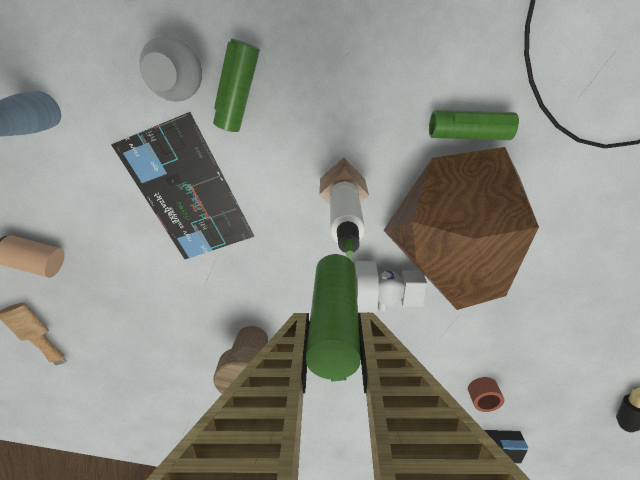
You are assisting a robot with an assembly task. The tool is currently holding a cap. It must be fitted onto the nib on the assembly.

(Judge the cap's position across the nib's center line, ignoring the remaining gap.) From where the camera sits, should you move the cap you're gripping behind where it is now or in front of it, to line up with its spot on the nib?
Behind
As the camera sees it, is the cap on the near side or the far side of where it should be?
the near side
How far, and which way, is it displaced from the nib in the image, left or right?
5.9 mm left
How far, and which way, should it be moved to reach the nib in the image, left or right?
5.9 mm right
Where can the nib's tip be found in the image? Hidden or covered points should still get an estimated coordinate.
(349, 253)
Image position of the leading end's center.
(335, 270)
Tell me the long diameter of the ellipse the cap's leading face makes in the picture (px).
40 px
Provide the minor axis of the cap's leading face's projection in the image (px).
33 px
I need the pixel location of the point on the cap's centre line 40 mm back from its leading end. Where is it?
(333, 350)
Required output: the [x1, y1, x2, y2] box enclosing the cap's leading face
[316, 253, 355, 286]
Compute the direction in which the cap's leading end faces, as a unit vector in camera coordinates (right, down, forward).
[0.06, -0.48, 0.87]
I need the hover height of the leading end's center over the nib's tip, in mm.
13.9 mm
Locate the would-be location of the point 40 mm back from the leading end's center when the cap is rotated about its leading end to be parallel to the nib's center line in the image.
(338, 350)
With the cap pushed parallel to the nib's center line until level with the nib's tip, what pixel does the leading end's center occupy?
(335, 251)
